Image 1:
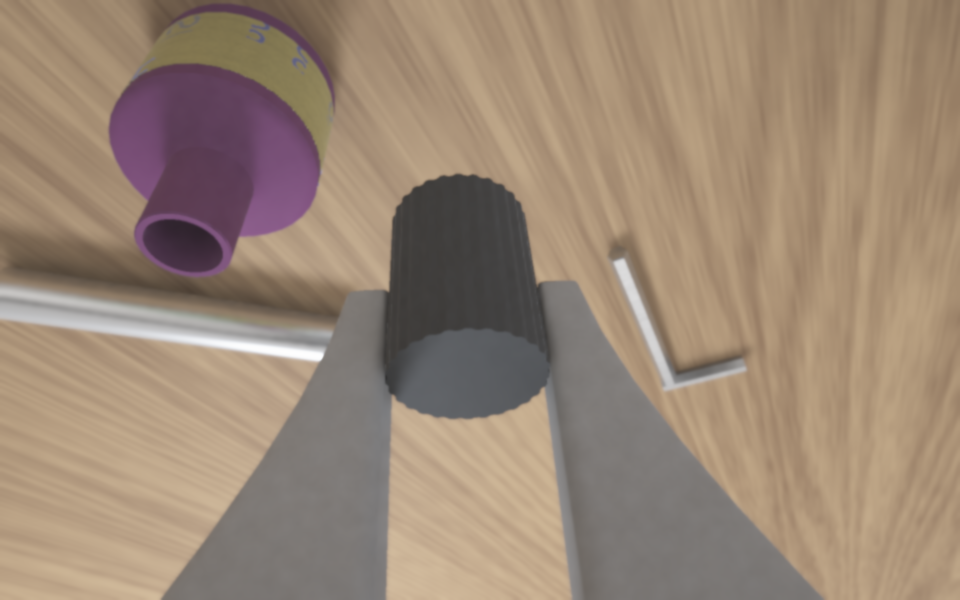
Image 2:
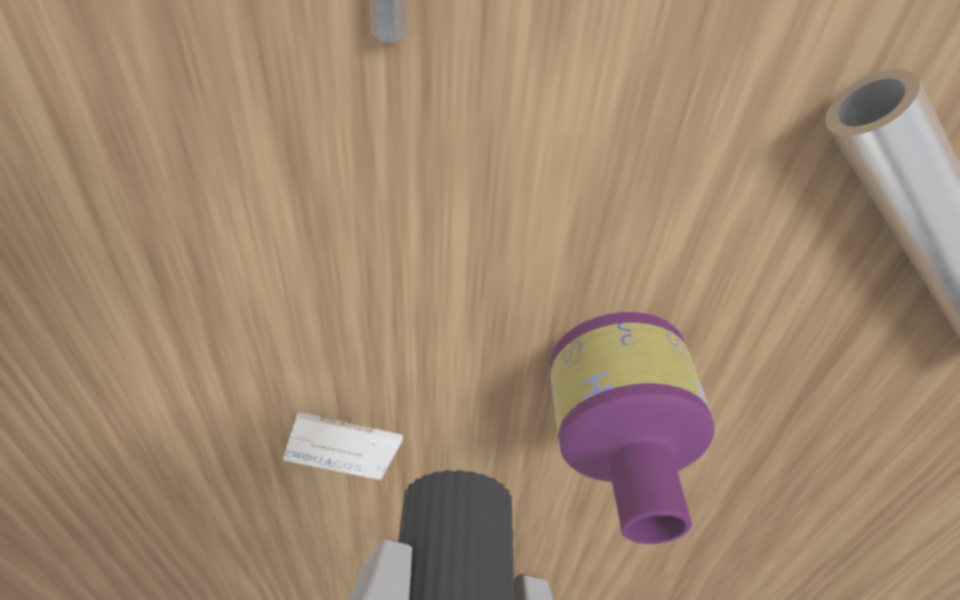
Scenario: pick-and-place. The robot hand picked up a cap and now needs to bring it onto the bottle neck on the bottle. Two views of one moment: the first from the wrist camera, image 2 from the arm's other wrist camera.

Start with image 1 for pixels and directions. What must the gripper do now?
Move the cap 39.9 mm left and 20.0 mm away from the camera. Then slide it straight on.
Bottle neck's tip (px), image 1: (183, 247)
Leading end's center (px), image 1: (459, 227)
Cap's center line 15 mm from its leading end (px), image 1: (463, 302)
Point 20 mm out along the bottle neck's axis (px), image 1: (141, 348)
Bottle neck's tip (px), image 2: (656, 529)
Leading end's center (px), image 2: (457, 499)
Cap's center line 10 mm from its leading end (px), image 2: (455, 552)
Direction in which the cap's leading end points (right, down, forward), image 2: [0.02, -0.67, 0.75]
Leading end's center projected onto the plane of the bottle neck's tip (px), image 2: (458, 488)
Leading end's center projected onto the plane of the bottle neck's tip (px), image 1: (459, 216)
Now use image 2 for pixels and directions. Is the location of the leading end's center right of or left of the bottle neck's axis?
Left
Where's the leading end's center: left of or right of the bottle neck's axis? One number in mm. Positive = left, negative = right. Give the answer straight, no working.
38.2
